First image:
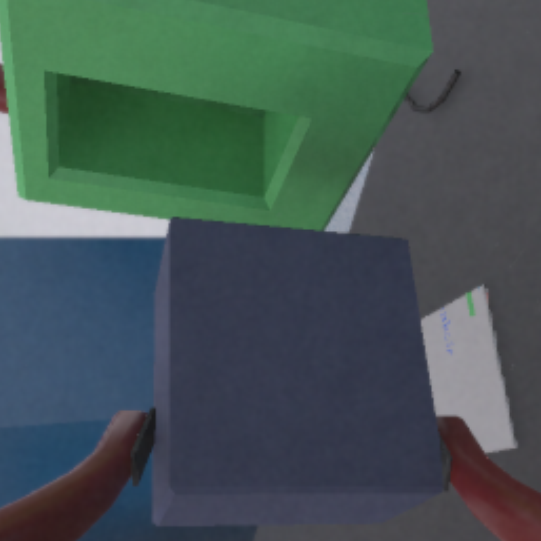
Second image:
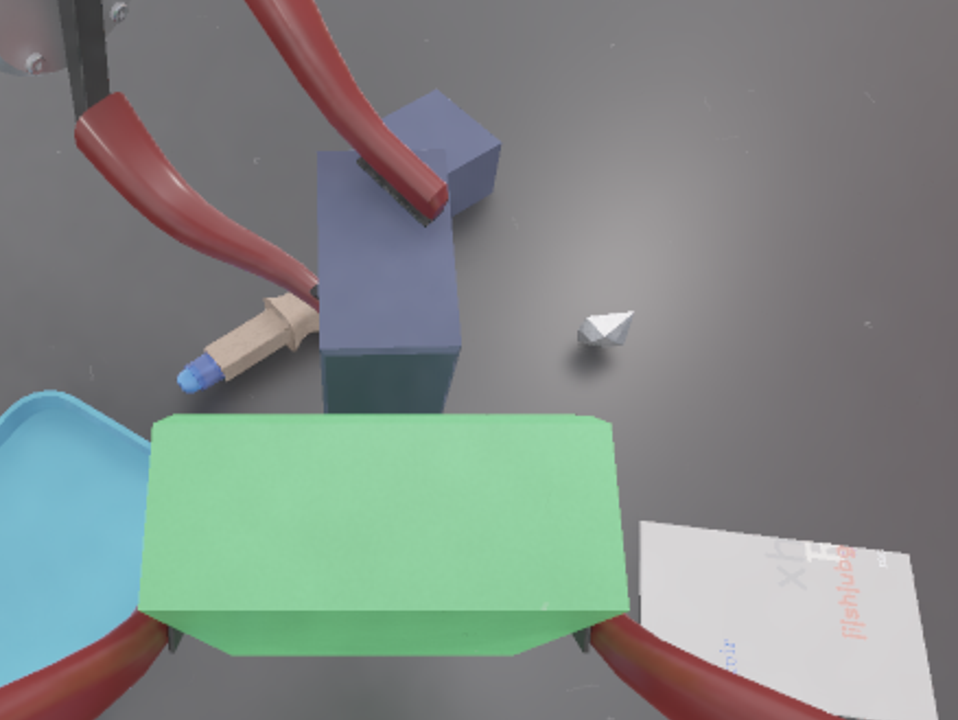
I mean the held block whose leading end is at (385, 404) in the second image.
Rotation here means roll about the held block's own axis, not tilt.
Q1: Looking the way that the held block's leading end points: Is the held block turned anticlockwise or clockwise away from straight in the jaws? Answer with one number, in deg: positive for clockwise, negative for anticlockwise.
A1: 14
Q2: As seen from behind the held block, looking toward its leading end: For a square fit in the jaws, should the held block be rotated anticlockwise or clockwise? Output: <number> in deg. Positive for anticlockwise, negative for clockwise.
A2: 14
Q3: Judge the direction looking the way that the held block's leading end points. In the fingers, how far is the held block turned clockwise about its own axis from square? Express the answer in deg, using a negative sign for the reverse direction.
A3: 14
